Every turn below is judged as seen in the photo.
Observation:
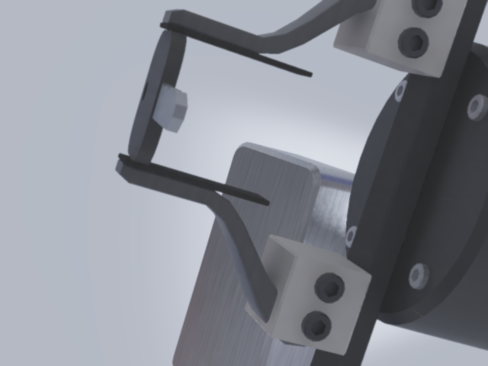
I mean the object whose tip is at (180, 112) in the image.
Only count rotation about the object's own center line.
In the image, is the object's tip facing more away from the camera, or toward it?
Toward

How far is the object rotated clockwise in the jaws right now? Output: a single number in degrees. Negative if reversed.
-1
